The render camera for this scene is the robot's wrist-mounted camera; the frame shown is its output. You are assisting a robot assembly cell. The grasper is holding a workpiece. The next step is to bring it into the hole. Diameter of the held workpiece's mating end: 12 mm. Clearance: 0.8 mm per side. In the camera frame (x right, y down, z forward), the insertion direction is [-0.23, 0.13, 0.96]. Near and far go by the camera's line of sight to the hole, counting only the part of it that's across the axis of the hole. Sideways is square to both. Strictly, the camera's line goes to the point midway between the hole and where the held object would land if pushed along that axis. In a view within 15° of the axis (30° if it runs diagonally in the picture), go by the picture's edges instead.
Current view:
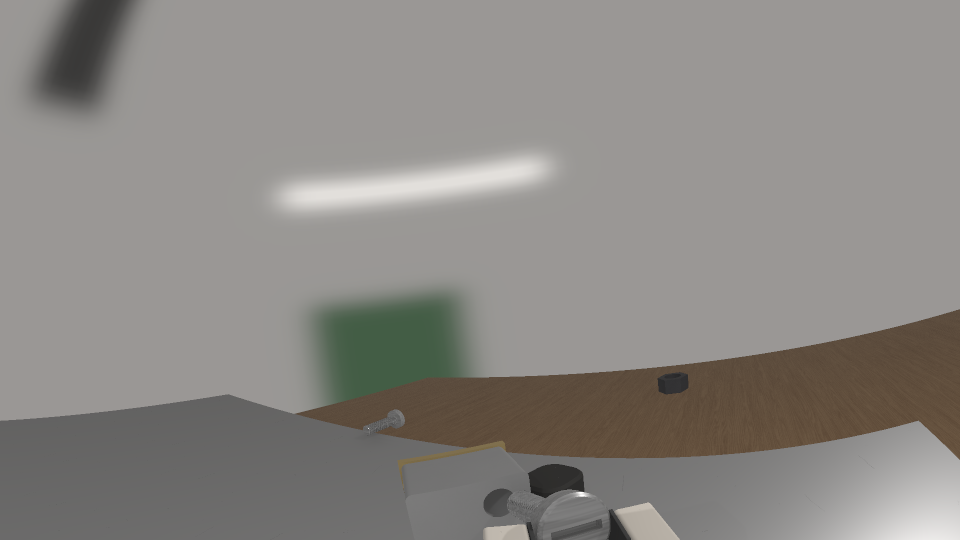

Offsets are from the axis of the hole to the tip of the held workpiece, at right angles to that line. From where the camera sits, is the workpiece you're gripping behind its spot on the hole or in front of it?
Behind
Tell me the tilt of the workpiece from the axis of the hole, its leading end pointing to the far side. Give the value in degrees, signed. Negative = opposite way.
15
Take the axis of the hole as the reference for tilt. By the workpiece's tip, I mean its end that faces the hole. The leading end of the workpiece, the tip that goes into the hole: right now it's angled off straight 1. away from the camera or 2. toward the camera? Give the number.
1
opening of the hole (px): (499, 503)
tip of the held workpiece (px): (520, 503)
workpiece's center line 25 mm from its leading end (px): (541, 513)
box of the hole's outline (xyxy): [483, 488, 515, 517]
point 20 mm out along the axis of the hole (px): (515, 525)
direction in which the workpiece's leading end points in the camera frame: [-0.19, 0.41, 0.89]
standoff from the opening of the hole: 1.7 mm
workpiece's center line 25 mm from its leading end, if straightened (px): (543, 531)
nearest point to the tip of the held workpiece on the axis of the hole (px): (500, 504)
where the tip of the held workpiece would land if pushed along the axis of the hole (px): (519, 501)
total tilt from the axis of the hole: 17°
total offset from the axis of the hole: 8.3 mm
